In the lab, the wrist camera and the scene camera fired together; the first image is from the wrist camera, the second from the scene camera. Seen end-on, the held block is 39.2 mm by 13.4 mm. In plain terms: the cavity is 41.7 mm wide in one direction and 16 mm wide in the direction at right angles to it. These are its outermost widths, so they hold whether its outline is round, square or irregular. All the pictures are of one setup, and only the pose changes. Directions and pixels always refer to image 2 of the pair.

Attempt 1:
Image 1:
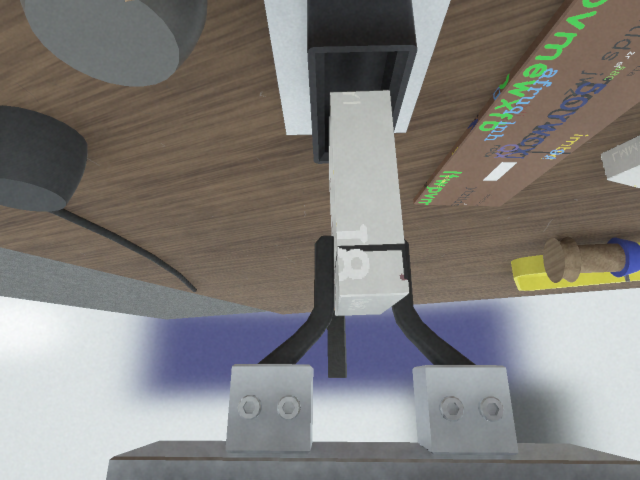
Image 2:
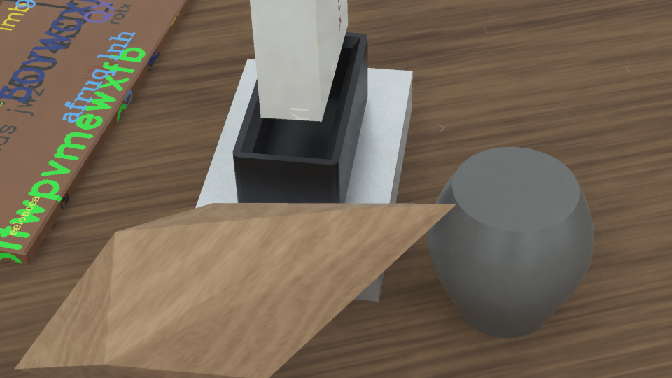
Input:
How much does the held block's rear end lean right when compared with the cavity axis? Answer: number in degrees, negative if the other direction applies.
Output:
-1
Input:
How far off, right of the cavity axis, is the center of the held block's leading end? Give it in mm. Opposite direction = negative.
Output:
0.9
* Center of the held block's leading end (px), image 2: (306, 69)
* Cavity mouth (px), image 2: (303, 91)
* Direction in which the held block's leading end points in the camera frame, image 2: [0.04, 0.77, 0.64]

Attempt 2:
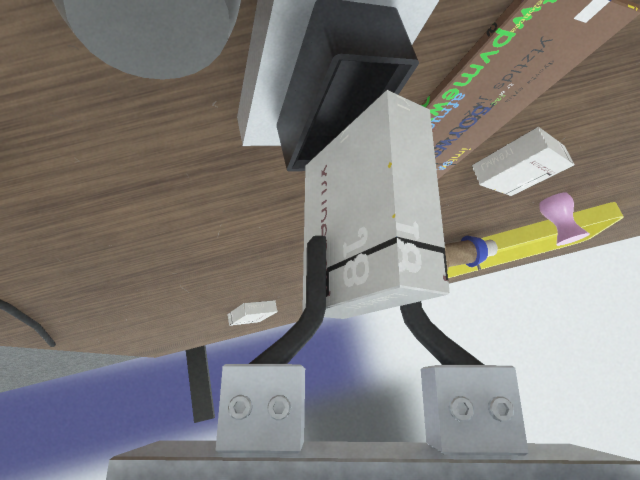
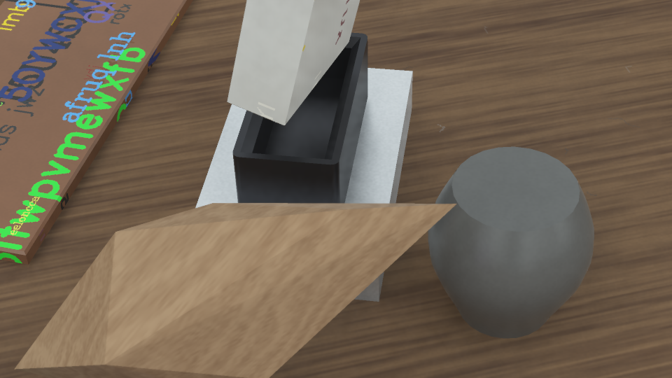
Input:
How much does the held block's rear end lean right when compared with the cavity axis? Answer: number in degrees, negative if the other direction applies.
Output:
14
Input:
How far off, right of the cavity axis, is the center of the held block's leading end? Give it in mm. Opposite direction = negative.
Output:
-2.7
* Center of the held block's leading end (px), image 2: (290, 71)
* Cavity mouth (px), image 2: (303, 91)
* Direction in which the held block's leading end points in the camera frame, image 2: [-0.21, 0.75, 0.63]

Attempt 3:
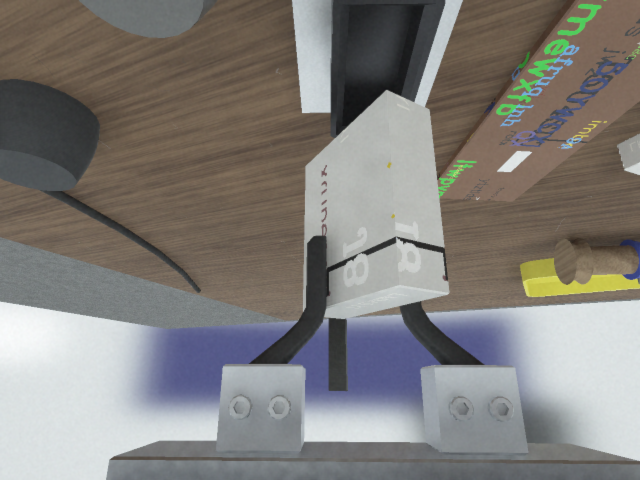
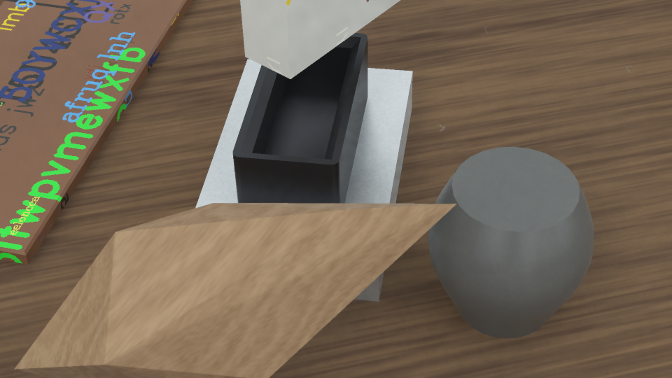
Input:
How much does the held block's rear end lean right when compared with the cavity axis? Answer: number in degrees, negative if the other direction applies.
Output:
0
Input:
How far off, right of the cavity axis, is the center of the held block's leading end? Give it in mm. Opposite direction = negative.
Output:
5.4
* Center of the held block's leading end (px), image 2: (325, 29)
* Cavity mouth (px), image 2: (303, 91)
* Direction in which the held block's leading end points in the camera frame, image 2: [0.02, 0.74, 0.67]

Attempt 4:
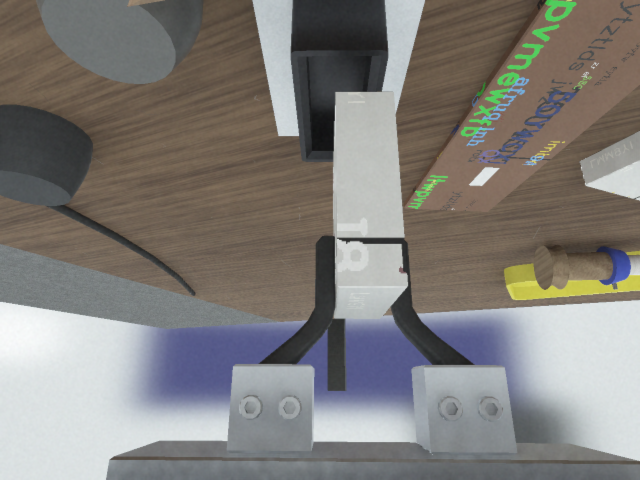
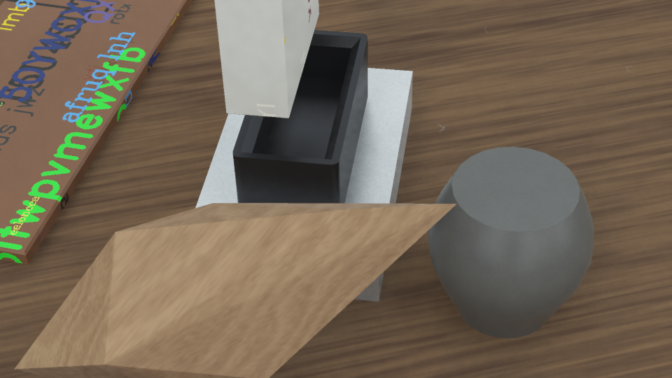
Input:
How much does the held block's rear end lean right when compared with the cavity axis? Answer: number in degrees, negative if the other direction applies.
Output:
0
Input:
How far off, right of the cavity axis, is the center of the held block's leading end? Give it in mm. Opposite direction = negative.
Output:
-6.1
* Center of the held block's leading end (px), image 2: (275, 62)
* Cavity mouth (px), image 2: (303, 91)
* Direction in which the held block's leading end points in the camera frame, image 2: [0.02, 0.74, 0.67]
